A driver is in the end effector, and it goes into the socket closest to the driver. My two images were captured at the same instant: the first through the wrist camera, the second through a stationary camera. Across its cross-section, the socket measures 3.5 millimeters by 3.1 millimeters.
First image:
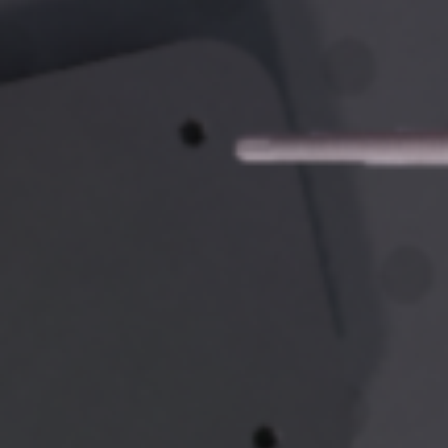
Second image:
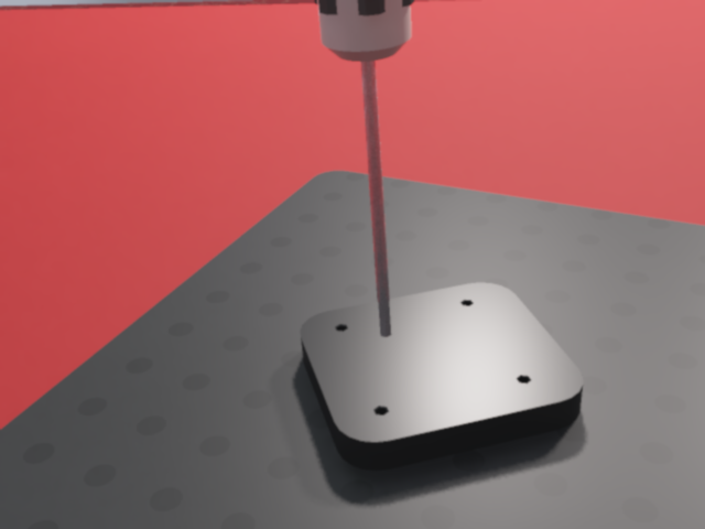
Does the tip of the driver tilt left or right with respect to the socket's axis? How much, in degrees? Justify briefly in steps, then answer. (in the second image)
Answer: Tip at (385, 334)
50 mm back along its center line: (373, 144)
If it were straight, that would be at (377, 143)
The difference has a component of 4.5 px left
At about 4.63 px/mm, that's 4.5 / 4.63 = 1.0 mm
Its back end leans asin(1.0 / 50) = 1° that way, so its tip points right
Final answer: Right, 1 degree

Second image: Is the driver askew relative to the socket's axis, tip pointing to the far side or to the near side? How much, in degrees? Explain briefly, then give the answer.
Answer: If it were straight, the driver would be seen about 56° from end-on
It's seen about 55° from end-on
Its back end leans 56 - 55 = 1° to the near side, so its tip points to the far side
Final answer: Far side, 1 degree

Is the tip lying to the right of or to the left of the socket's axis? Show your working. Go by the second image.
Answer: Tip at (385, 334), socket at (381, 410)
Gap along the axis ≈ 22.2 mm
Pushed straight in, it lands at (388, 405)
Its miss has a component of 7.8 px right
Scale that way ≈ 3.9 px/mm
Offset = 7.8 / 3.9 = 2.0 mm
Final answer: Right

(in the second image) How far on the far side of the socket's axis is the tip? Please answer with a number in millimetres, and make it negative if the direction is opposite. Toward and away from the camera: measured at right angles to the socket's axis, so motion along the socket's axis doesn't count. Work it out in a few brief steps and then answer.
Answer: The second image: tip at (385, 334), socket at (381, 410)
The first image: tip at (246, 147), socket at (193, 132)
Let g be the gap along the axis, d the offset away from the second image's camera, and s the offset to the right in the second image
s ≈ 2.0 mm
In the second image it looks 18.3 mm out along the axis: 0.77 g + 0.63 d = 18.3
In the first image it looks 1.8 mm across the axis (down is positive): 1.0 d - 0.03 s = 1.8
Solving: g = 22.2 mm, d = 1.9 mm
Final answer: 1.9

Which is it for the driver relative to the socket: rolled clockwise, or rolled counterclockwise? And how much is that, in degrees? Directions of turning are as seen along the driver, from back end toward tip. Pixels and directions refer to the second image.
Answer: Can't tell exactly from this view: probably between 37 degrees clockwise and 3 degrees clockwise. A closer look or another angle would help.
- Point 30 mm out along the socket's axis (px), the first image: (289, 131)
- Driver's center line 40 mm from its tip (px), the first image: (408, 145)
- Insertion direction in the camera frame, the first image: [-0.46, 0.00, 0.89]
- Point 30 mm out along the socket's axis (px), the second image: (376, 312)
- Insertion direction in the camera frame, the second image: [0.05, 0.87, 0.50]
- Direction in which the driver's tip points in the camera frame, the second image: [0.07, 0.86, 0.50]
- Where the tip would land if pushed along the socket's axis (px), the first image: (178, 146)
